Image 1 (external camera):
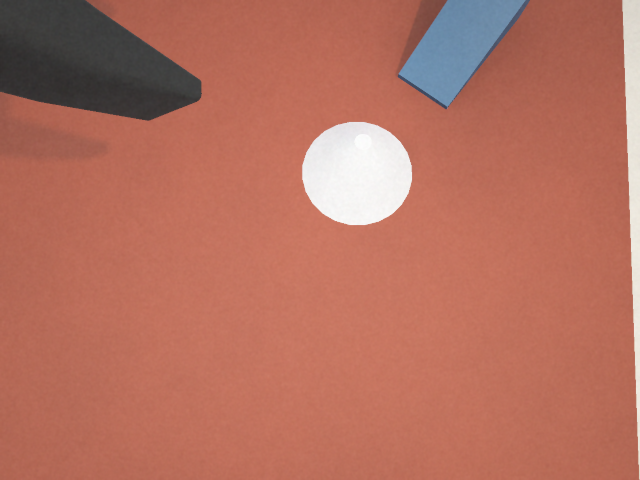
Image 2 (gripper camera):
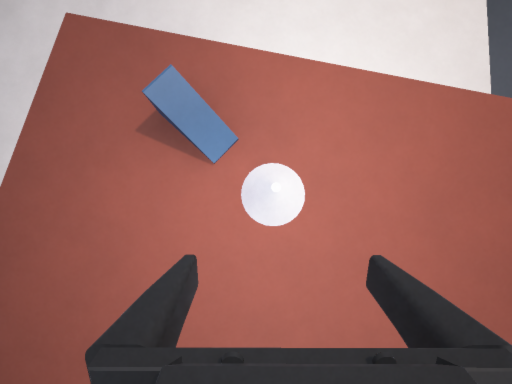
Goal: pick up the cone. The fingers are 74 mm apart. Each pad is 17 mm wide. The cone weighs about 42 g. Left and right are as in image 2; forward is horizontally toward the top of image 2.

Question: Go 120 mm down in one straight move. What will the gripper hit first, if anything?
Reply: Nothing
